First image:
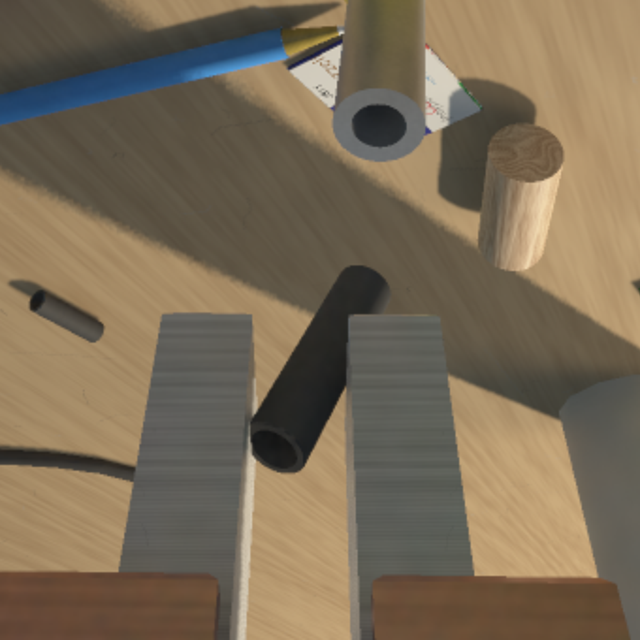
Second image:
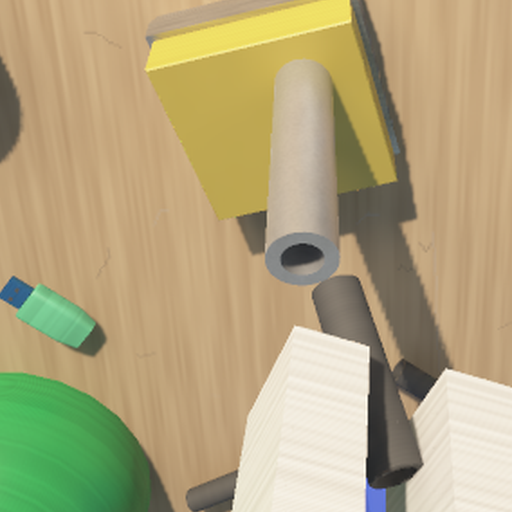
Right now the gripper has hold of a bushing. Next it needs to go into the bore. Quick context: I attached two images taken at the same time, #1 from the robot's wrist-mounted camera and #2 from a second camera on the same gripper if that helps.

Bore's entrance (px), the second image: (302, 259)
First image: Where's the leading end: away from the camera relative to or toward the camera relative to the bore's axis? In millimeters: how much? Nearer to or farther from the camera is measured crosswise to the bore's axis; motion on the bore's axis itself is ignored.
Away, 13.1 mm
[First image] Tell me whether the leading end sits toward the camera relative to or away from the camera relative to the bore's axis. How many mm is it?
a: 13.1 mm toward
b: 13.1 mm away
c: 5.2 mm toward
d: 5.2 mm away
b
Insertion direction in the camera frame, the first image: [0.10, -0.58, 0.81]
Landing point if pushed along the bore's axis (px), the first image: (370, 195)
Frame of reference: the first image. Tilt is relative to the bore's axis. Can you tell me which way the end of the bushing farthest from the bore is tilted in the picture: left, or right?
Left
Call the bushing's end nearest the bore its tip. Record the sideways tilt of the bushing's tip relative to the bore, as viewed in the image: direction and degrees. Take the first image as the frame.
Right, 18°
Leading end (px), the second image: (336, 289)
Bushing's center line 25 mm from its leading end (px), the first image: (286, 427)
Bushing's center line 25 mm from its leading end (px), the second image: (389, 452)
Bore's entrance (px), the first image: (378, 126)
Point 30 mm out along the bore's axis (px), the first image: (369, 288)
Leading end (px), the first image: (364, 288)
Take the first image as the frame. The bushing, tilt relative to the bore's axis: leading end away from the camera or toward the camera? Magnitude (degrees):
Away, 6°
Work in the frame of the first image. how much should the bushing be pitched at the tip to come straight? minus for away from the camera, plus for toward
+6°
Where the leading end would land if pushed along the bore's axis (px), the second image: (332, 206)
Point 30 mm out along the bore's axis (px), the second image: (301, 408)
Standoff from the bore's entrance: 18.1 mm
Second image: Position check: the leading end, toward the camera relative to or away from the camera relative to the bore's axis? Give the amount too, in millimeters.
Toward, 12.0 mm
